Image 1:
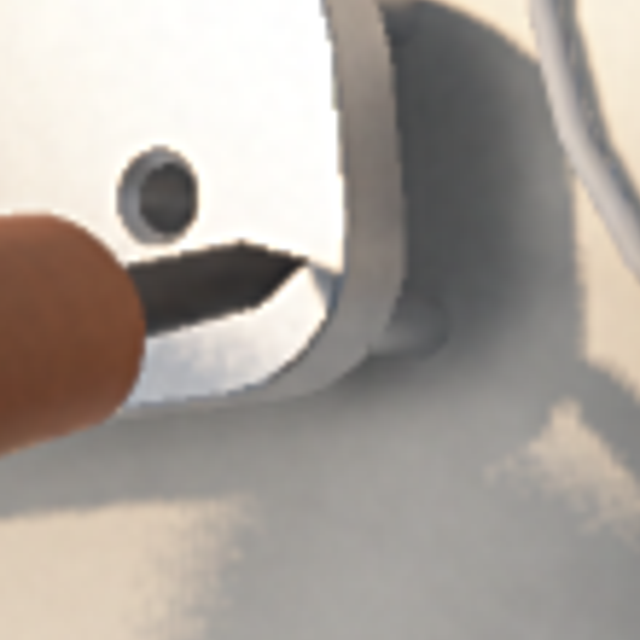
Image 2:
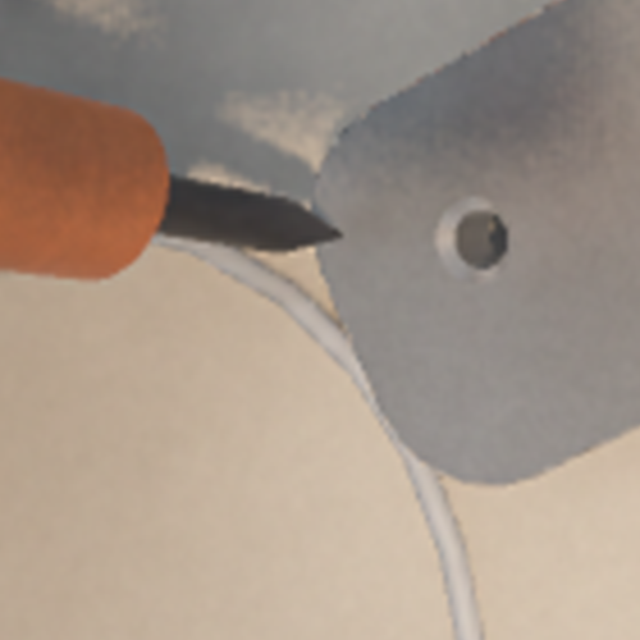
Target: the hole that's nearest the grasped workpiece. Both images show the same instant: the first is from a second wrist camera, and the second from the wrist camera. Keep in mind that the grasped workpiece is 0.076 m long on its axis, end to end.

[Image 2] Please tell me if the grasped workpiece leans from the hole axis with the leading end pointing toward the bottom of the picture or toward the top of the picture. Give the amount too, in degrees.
11.7° down
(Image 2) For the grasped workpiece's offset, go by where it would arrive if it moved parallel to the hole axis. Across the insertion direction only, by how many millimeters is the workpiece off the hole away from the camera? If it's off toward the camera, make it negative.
+14 mm
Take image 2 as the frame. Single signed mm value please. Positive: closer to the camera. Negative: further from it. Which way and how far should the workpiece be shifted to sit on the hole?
14
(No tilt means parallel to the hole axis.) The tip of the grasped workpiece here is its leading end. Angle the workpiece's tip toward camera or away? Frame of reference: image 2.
away
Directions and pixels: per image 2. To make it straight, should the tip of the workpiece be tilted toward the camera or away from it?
The tip should be tilted 4.9° away from the camera.
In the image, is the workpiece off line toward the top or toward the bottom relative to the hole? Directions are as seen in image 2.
Toward the top
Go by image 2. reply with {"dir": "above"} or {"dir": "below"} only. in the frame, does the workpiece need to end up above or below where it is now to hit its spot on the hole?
{"dir": "below"}
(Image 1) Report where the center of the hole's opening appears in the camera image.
[158, 197]
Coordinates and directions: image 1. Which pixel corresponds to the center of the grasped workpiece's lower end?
[304, 260]
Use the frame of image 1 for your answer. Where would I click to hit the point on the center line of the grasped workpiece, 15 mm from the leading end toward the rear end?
[176, 291]
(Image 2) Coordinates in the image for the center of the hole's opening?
[474, 240]
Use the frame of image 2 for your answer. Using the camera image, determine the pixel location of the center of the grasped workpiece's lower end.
[338, 235]
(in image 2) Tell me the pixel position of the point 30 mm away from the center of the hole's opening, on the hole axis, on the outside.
[267, 273]
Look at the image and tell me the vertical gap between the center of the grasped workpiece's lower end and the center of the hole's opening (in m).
0.000
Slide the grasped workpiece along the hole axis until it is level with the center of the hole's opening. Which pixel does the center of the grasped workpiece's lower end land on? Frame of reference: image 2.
[340, 235]
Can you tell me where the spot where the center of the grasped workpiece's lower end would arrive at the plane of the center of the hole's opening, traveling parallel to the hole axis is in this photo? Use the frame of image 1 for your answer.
[306, 260]
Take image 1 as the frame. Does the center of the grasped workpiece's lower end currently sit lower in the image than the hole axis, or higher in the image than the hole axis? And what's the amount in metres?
0.003 m lower
